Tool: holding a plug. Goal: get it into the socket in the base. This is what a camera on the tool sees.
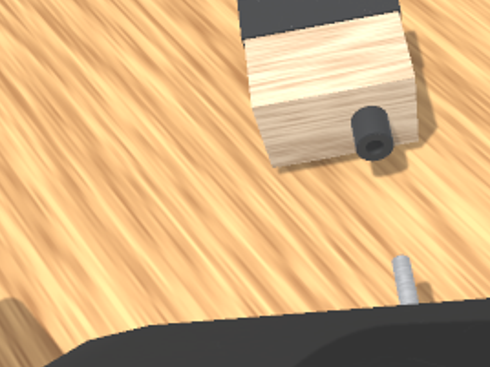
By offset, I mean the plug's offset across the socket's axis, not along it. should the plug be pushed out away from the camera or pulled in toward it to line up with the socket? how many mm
pushed out away from the camera, 6 mm
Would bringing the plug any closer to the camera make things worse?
Yes
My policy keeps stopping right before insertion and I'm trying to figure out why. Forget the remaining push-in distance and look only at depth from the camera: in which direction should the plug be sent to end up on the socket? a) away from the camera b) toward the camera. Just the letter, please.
a
